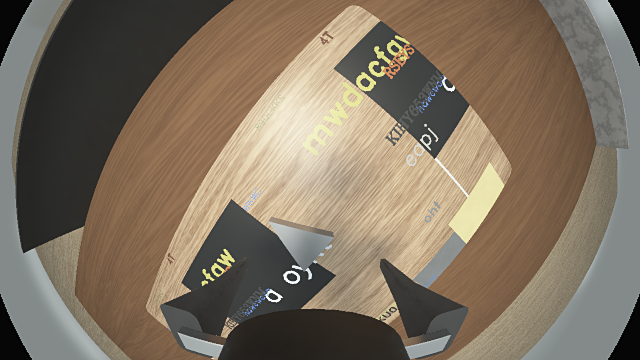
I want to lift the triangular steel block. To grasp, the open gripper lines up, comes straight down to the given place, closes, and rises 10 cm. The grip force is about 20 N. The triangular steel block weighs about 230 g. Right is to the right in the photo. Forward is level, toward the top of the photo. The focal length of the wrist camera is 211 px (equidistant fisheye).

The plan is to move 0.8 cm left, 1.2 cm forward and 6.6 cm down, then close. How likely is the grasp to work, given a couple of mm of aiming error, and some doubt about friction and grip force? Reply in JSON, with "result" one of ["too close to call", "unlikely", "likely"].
{"result": "too close to call"}

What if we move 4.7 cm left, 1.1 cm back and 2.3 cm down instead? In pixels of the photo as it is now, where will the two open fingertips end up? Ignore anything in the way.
(213, 255) and (322, 263)

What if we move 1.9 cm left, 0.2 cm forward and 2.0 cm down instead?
(235, 248) and (354, 251)
